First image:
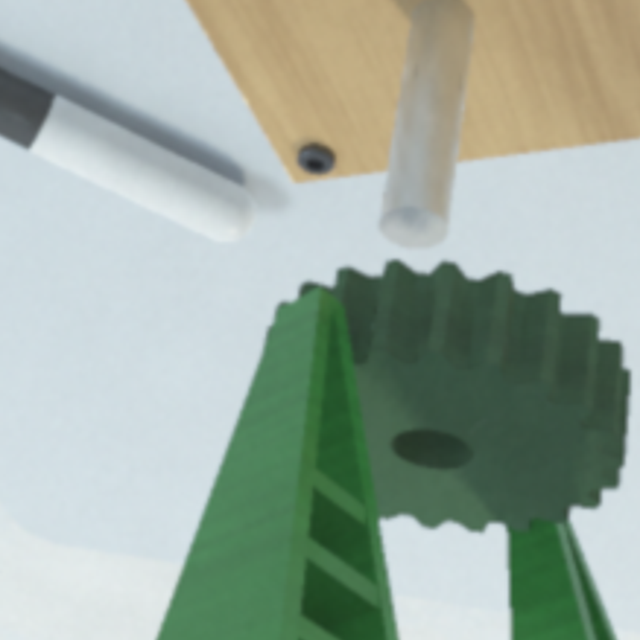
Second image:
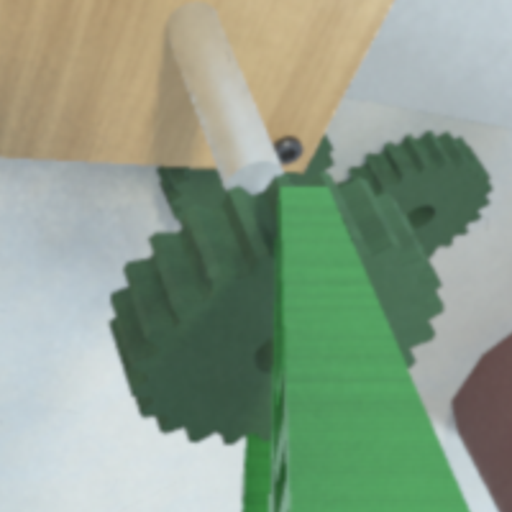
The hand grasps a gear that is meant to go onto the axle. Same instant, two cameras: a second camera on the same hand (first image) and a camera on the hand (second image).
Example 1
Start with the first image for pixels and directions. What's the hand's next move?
Move the gear 0.0044 m to the left and 0.0011 m away from the viewer. Then guide it straight on.
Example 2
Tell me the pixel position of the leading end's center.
(444, 363)
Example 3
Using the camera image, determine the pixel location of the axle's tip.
(413, 228)
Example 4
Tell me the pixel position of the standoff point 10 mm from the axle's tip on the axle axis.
(400, 314)
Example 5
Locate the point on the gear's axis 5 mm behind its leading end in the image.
(437, 412)
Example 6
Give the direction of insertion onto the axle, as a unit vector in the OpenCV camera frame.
[0.19, -0.82, 0.54]
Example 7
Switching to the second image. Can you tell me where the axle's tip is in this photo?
(255, 182)
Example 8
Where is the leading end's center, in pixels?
(260, 283)
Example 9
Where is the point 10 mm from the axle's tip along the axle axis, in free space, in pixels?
(282, 250)
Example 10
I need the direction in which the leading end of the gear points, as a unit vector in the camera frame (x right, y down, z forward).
[-0.23, -0.73, 0.65]
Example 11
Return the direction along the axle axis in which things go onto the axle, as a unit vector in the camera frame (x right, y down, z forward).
[-0.20, -0.73, 0.65]
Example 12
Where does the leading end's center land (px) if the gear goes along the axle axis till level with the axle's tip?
(219, 176)
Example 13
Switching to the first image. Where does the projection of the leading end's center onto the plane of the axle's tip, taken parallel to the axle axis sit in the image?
(461, 227)
